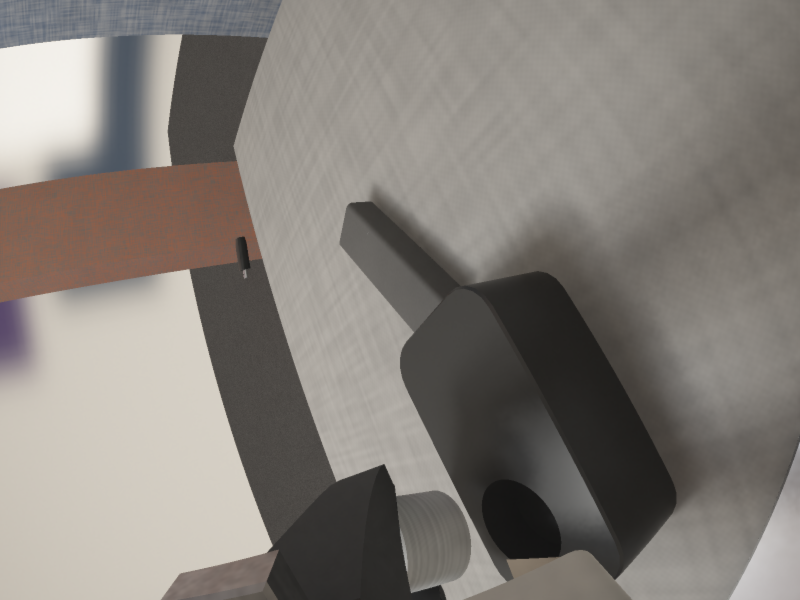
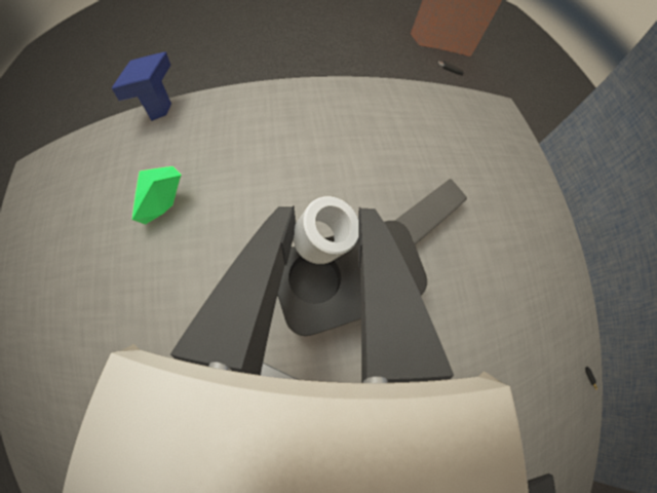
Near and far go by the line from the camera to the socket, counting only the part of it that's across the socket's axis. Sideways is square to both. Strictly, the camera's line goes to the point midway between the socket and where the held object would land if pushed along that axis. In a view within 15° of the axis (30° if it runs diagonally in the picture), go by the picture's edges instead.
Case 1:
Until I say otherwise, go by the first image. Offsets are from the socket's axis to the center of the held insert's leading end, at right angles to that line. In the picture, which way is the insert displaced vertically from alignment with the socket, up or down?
Up
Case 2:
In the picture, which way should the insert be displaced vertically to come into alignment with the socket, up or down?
Down
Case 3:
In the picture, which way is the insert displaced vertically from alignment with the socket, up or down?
Up
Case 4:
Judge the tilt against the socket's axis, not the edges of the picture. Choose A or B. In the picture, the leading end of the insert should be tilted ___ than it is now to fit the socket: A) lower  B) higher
B
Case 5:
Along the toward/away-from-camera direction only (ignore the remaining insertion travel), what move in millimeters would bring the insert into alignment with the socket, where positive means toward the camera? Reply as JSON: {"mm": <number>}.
{"mm": 16}
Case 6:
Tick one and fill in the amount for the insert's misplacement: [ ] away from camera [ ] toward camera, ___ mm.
Away from camera, 16 mm
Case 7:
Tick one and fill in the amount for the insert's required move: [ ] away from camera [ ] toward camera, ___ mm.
Toward camera, 16 mm
